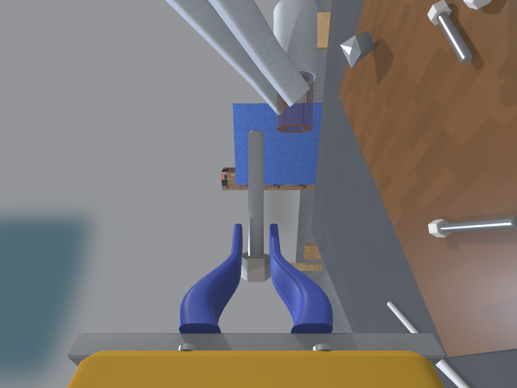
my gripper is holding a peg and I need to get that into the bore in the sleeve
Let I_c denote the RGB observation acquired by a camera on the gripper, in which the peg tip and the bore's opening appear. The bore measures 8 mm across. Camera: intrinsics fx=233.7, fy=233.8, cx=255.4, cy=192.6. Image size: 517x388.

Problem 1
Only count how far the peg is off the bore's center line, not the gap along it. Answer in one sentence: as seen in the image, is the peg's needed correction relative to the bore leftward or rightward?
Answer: Its needed correction is rightward.
